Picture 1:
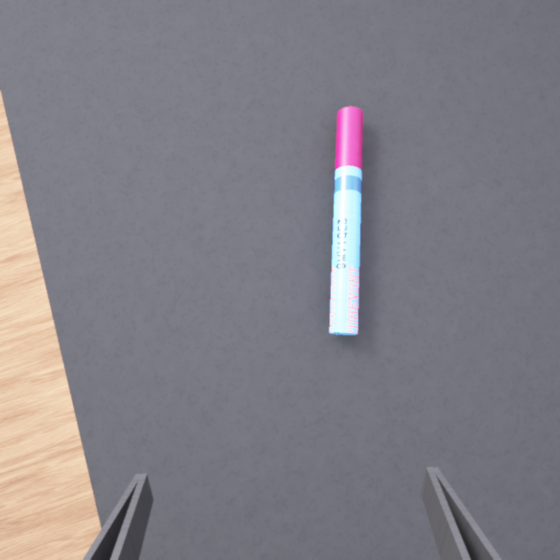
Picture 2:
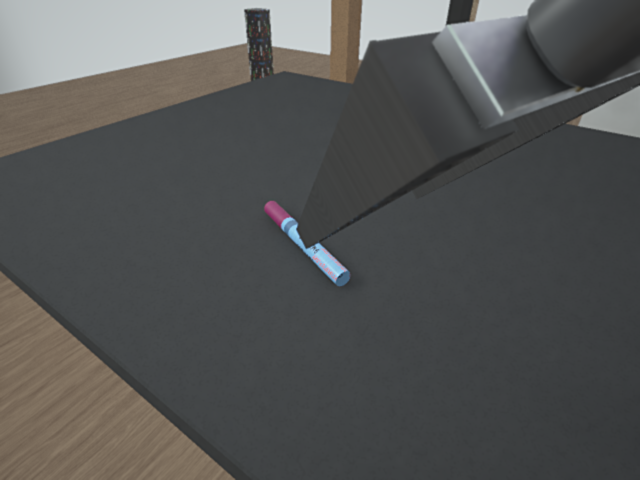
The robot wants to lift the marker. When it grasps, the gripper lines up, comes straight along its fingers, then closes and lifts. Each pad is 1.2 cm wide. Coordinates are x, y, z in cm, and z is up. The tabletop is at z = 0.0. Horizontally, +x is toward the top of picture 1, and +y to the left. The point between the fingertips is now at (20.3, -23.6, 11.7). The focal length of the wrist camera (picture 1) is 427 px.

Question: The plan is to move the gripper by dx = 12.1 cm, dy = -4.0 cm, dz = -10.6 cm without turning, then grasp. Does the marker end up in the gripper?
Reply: Yes

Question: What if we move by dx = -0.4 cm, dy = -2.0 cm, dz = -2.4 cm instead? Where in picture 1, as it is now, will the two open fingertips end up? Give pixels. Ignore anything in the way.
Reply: (228, 479) and (459, 474)

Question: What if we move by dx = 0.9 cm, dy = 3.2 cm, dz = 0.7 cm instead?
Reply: (35, 457) and (318, 451)

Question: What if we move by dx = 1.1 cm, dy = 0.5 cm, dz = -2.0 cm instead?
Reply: (155, 437) and (389, 431)
